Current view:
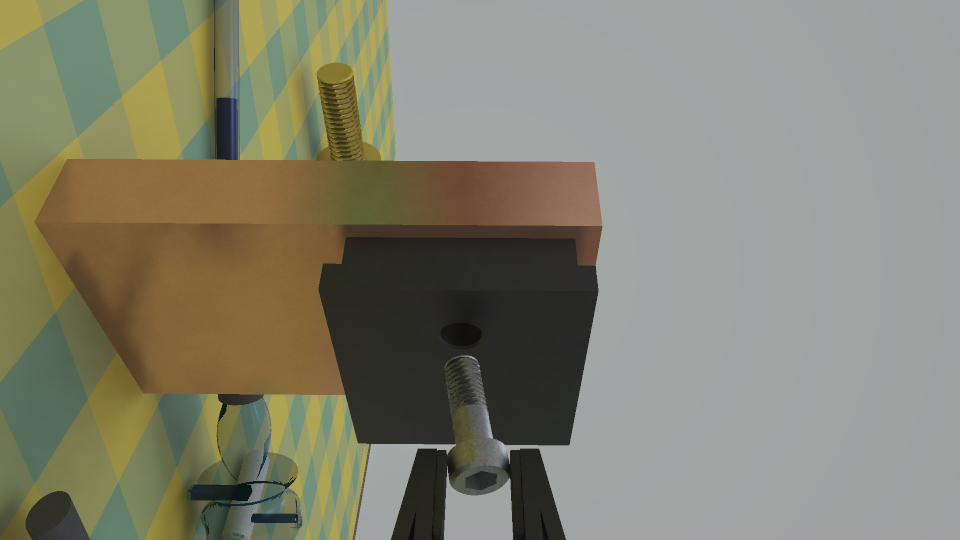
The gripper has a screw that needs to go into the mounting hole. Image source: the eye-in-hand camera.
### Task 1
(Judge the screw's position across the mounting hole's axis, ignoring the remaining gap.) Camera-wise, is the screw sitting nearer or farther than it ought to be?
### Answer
farther
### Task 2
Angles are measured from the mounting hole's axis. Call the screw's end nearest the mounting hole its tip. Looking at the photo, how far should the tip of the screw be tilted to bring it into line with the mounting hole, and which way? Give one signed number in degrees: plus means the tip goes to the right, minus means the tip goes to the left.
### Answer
9°
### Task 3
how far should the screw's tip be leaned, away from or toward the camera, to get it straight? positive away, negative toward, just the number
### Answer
-6°
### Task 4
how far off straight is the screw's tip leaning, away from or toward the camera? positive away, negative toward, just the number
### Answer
+6°
